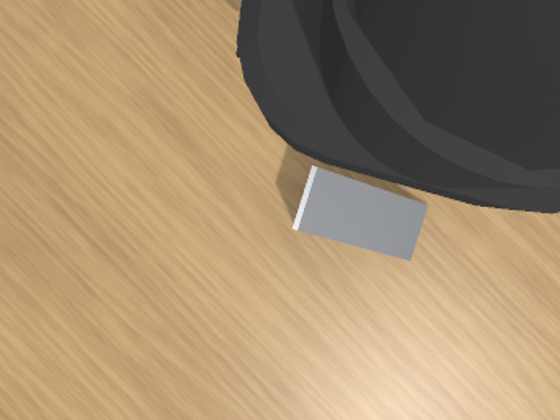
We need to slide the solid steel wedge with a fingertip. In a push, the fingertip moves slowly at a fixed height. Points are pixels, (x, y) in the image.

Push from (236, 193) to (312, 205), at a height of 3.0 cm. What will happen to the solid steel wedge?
It slides along with almost no turn.
